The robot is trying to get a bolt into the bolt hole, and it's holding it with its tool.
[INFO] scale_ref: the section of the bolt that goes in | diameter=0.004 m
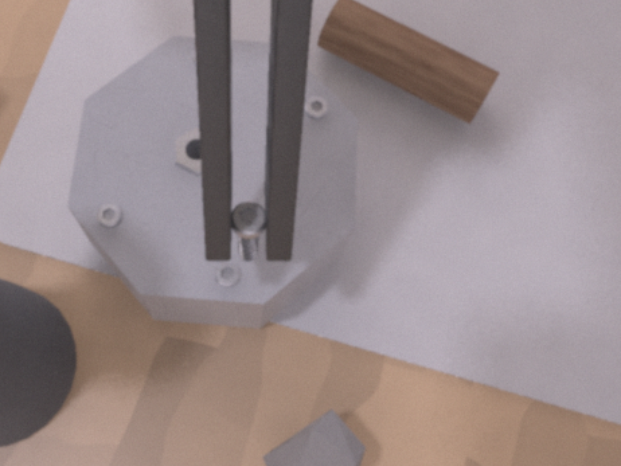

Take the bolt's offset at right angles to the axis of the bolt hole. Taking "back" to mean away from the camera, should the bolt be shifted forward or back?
back
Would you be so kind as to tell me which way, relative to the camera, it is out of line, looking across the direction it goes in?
Toward the camera
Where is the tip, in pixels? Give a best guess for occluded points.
(247, 252)
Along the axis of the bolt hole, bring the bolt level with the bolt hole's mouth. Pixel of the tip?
(247, 263)
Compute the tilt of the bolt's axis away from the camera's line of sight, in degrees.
16°
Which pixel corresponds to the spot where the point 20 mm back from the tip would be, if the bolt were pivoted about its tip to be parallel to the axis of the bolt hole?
(248, 220)
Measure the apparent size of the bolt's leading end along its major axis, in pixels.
20 px
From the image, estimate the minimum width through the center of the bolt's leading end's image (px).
19 px
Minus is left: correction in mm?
-9.2 mm
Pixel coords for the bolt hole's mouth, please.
(196, 149)
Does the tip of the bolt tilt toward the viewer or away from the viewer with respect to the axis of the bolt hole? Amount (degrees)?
0°
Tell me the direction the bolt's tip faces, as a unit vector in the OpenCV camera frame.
[0.01, 0.31, 0.95]
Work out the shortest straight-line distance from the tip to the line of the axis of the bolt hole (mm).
28.5 mm
